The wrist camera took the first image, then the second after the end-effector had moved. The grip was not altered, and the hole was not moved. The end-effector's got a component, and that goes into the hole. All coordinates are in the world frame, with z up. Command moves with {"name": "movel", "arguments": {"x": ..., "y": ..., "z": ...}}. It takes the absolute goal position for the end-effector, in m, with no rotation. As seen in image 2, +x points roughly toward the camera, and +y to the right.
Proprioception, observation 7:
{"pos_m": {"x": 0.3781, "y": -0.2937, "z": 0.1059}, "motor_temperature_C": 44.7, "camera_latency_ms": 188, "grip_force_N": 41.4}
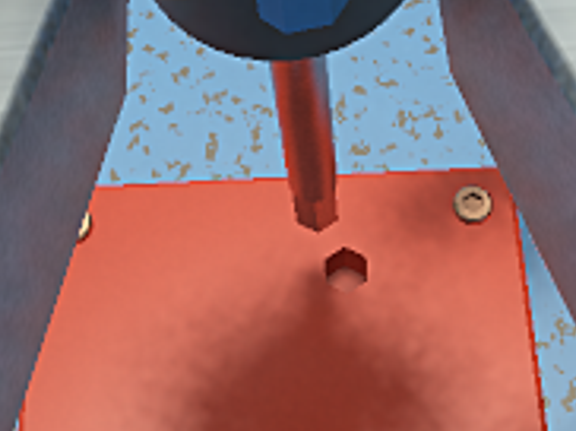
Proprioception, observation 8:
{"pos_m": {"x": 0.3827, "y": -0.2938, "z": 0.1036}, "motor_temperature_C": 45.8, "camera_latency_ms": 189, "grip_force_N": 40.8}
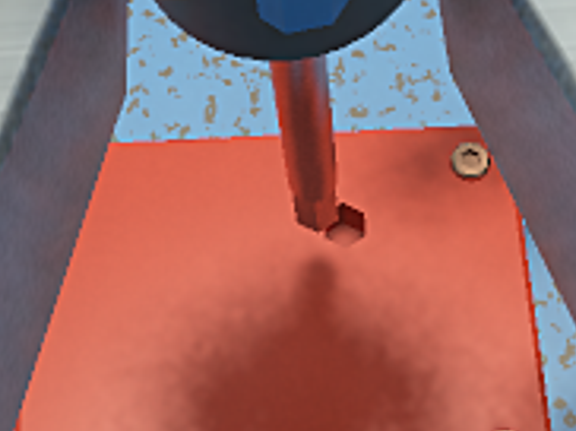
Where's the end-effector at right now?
{"x": 0.3827, "y": -0.2938, "z": 0.1036}
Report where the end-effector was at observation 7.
{"x": 0.3781, "y": -0.2937, "z": 0.1059}
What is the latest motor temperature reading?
45.8 C
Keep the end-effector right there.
{"name": "movel", "arguments": {"x": 0.3827, "y": -0.2938, "z": 0.1036}}
